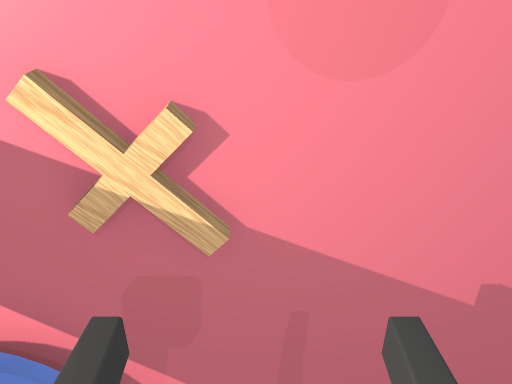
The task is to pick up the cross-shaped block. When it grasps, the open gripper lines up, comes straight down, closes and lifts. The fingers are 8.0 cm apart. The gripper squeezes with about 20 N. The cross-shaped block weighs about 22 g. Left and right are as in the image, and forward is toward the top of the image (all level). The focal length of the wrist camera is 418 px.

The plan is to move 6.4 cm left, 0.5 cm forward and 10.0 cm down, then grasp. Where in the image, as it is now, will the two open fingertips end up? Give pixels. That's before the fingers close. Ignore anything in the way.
(52, 178) and (208, 178)

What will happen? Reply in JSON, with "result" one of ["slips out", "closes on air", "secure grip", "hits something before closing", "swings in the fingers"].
{"result": "secure grip"}
